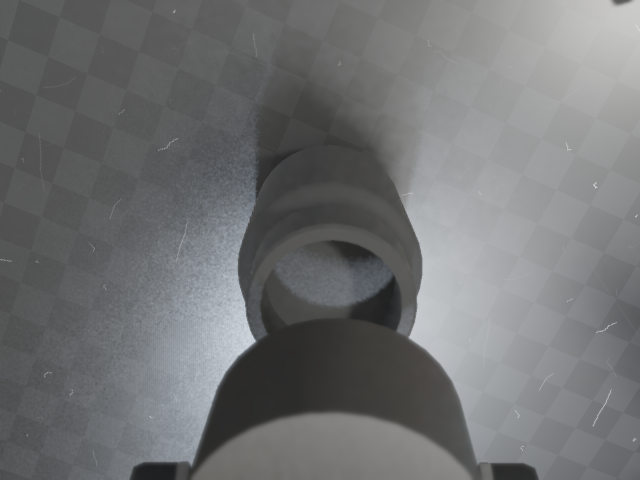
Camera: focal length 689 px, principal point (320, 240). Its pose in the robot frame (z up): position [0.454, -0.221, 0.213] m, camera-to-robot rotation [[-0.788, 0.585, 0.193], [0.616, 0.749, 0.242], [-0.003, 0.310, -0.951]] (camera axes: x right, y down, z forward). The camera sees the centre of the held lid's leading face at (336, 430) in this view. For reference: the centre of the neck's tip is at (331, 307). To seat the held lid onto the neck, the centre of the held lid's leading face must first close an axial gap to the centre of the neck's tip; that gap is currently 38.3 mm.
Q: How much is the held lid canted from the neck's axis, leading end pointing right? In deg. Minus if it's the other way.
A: 2
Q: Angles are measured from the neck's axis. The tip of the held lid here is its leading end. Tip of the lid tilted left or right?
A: Right
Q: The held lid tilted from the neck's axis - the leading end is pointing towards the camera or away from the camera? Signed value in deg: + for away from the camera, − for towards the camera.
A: -3
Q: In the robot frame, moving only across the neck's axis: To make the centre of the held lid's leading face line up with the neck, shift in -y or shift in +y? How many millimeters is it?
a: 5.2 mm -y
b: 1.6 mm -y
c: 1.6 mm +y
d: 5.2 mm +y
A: a
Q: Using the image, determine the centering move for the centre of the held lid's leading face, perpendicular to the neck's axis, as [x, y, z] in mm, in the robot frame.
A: [-3.5, -5.2, 0.0]
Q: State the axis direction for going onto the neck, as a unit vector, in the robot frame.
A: [0.00, 0.00, -1.00]
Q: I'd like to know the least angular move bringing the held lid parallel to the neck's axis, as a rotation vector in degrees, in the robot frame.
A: [1, -3, 0]
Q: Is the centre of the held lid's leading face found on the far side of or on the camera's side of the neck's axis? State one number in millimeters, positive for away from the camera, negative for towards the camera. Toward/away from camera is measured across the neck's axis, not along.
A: 6.3
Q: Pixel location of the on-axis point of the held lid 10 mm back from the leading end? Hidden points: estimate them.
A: (335, 468)
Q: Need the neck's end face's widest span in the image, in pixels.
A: 166 px
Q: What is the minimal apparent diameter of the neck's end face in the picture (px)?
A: 152 px
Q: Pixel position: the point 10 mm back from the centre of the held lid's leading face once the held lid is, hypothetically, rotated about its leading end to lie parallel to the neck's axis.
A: (337, 466)
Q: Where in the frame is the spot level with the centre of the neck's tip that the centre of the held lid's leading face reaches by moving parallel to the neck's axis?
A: (333, 333)
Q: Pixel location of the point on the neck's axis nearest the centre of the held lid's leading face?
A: (334, 398)
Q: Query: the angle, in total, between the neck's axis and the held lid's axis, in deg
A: 3°
